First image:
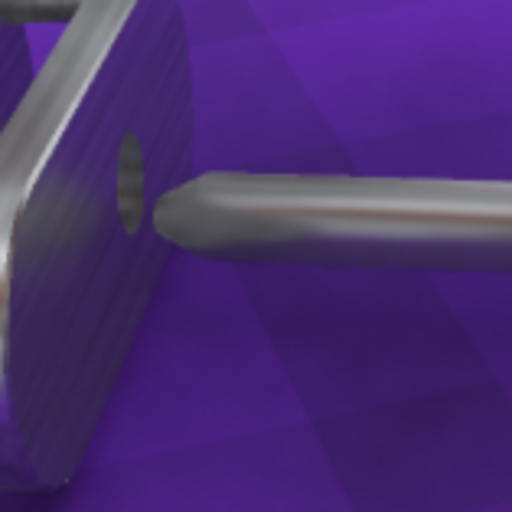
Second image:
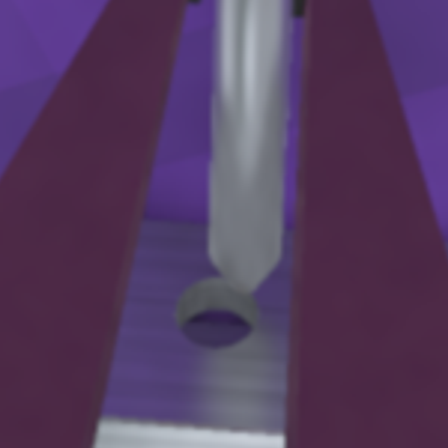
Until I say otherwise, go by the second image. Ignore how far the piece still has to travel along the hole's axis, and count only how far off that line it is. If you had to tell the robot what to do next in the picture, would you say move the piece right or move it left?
I'd say move it left.
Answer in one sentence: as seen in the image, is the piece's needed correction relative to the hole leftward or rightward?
Its needed correction is leftward.
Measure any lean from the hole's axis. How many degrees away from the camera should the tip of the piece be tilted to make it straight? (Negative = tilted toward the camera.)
2°
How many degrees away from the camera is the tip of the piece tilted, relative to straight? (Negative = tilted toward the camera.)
-2°
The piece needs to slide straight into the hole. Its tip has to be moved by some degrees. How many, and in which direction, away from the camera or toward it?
2 degrees, away from the camera.
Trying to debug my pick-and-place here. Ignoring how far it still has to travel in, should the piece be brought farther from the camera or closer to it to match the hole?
Closer
